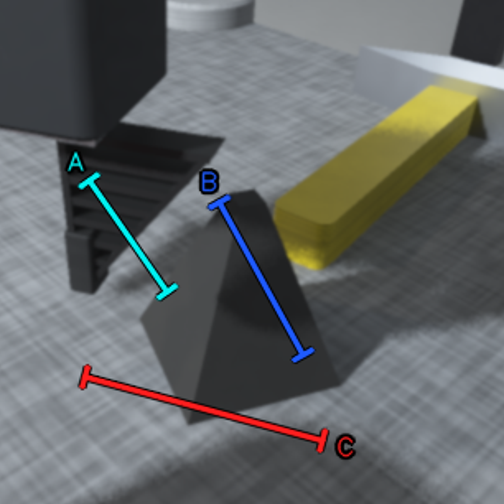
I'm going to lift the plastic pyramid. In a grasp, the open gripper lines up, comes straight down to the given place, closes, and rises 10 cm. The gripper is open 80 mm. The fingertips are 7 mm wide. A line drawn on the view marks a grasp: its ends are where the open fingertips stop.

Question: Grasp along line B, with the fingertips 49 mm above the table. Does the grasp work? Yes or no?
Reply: Yes
